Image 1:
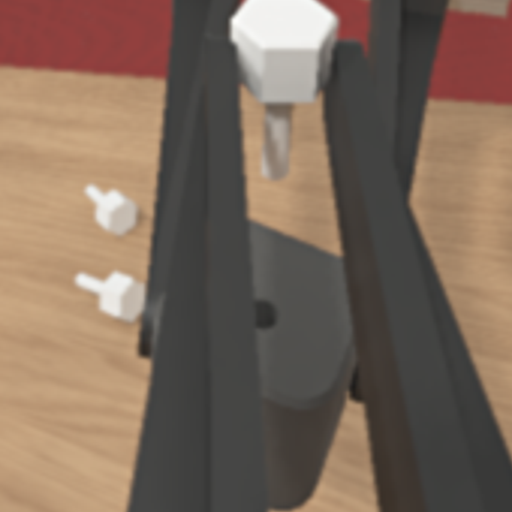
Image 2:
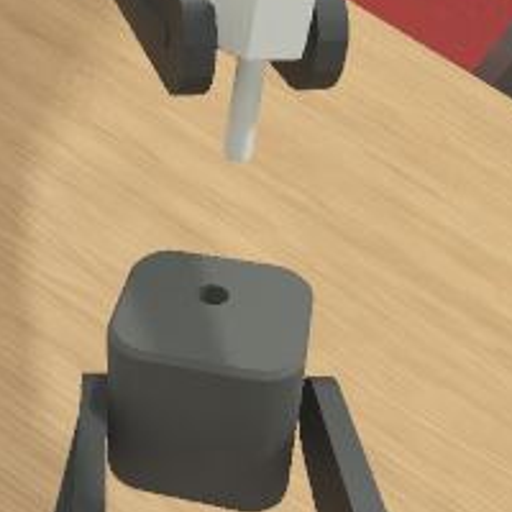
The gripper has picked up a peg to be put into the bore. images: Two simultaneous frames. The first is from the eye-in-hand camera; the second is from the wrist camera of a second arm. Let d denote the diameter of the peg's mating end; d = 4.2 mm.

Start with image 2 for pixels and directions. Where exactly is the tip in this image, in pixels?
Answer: (236, 155)
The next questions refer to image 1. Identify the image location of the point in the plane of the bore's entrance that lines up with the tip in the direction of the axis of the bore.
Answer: (256, 291)
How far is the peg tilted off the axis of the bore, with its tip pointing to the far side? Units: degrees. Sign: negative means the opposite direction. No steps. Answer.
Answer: -4
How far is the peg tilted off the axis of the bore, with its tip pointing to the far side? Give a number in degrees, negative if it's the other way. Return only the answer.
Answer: -4
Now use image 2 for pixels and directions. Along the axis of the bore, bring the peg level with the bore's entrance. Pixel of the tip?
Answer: (224, 309)
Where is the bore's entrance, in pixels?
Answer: (212, 294)
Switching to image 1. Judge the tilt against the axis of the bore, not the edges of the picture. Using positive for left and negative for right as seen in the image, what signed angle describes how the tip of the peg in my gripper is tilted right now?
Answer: -4°
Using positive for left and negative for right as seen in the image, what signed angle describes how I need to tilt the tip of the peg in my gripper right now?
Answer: 4°
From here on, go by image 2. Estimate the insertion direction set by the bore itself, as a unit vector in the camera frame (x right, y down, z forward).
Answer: [0.01, 0.86, 0.51]
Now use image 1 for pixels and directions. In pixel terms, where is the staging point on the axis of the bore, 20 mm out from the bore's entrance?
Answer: (275, 231)
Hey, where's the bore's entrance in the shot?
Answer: (262, 314)
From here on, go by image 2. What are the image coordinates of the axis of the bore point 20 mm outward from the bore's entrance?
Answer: (220, 192)
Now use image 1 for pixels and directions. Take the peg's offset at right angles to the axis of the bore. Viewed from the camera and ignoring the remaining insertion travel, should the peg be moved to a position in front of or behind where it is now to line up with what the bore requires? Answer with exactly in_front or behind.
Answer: in_front
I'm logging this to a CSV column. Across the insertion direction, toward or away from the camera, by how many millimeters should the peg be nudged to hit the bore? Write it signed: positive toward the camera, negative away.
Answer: 3.9
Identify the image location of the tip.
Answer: (274, 171)
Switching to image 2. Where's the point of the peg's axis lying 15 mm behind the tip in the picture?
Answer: (251, 63)
